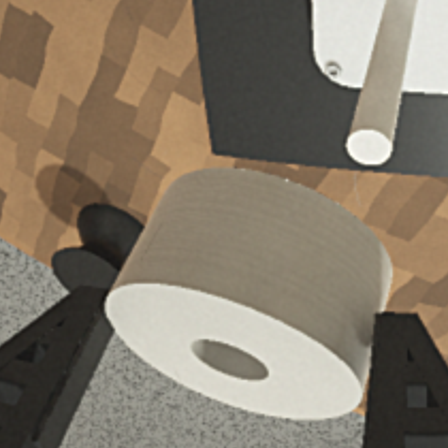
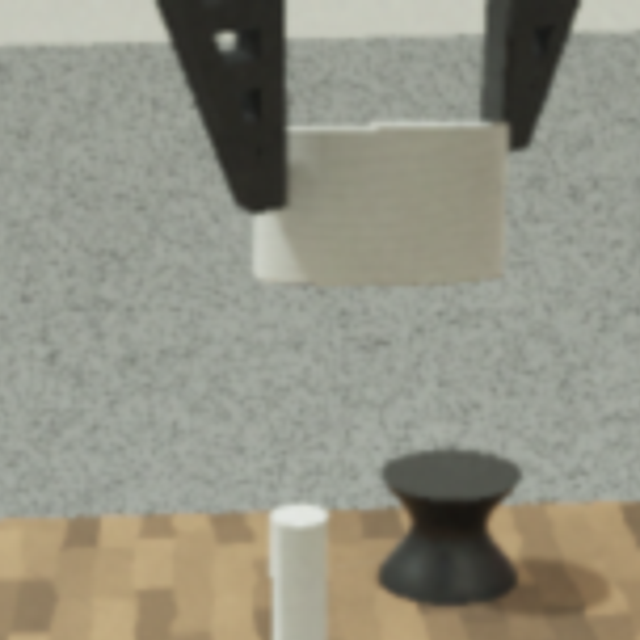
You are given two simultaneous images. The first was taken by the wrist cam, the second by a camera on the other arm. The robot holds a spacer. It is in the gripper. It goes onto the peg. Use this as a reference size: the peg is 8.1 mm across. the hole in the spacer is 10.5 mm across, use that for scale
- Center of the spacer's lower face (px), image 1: (273, 247)
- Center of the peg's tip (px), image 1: (369, 147)
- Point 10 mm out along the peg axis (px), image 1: (361, 182)
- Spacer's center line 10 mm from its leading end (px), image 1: (251, 304)
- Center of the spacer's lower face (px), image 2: (379, 276)
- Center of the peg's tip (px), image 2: (299, 515)
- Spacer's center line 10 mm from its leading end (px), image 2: (380, 198)
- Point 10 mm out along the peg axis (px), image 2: (298, 449)
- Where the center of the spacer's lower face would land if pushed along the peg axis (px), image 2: (375, 519)
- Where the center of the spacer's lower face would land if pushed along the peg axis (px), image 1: (319, 110)

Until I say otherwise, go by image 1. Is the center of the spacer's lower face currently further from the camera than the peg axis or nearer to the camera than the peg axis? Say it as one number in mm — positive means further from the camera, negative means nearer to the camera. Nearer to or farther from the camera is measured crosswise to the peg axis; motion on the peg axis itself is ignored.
-5.0

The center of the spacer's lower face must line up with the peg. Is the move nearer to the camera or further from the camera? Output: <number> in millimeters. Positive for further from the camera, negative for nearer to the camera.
5.0

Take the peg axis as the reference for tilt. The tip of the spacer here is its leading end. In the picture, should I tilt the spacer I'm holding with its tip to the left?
Yes

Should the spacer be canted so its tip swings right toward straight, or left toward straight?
Left

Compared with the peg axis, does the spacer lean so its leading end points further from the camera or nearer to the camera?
Nearer

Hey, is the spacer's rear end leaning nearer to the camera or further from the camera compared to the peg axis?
Further
